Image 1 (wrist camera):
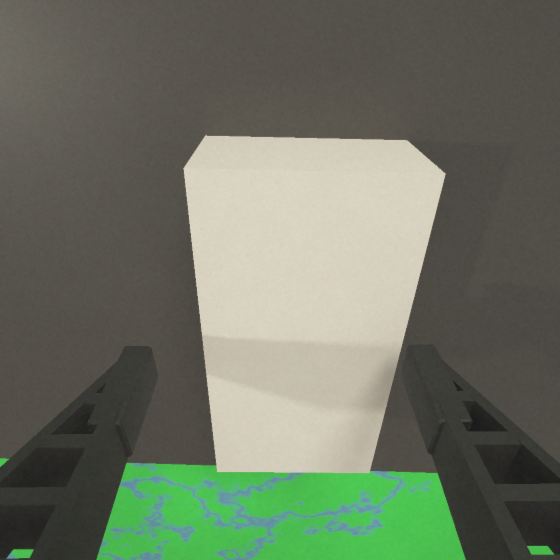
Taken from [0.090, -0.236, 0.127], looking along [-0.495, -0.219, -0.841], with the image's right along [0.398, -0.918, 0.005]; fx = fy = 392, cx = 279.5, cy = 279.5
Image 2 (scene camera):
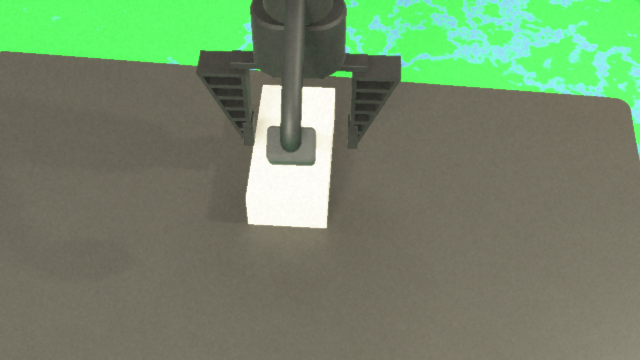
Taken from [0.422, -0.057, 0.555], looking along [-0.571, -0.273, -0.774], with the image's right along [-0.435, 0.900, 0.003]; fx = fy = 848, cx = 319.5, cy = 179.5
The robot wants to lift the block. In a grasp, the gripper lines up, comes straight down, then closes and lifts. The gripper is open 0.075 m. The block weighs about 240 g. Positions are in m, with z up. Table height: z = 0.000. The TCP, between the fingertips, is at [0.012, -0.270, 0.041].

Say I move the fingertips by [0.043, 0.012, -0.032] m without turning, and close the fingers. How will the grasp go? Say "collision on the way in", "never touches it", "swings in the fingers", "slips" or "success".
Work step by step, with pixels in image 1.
Open fingertips: [177, 186] and [419, 184]
Their height above the table: 0.009 m
Way in: clear.
The fingers overlap it by 0.025 m from their tips.
Width at the pads: 0.062 m
Once gripped, the pads press on it head-on.
Weight: about 240 g
Center of mass: [299, 328], 0.051 m horizontally from the middle of where it's gripped
The pads can hold that.
Answer: success

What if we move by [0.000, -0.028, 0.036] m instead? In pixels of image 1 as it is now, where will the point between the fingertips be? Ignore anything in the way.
[387, 501]

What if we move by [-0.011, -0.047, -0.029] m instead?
[374, 362]

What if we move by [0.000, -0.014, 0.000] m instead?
[319, 374]
